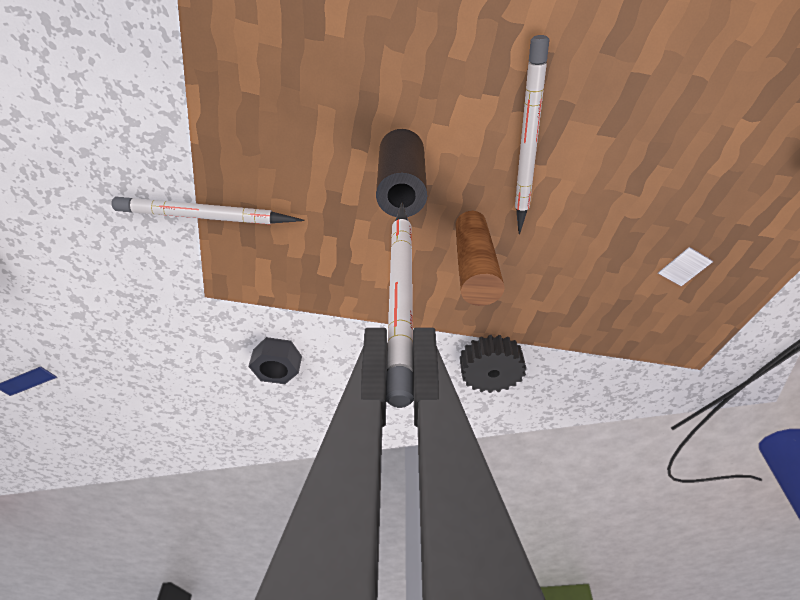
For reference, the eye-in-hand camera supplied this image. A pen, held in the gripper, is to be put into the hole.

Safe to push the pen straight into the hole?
Yes. It's lined up and straight, so guide it straight in.
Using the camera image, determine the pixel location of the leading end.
(402, 203)
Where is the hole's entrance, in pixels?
(401, 196)
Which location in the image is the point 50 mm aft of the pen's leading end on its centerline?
(401, 274)
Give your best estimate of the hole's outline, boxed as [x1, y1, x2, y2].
[387, 183, 415, 208]
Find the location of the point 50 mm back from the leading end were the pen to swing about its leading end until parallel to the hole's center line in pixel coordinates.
(401, 274)
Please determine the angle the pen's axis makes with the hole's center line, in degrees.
0.6°
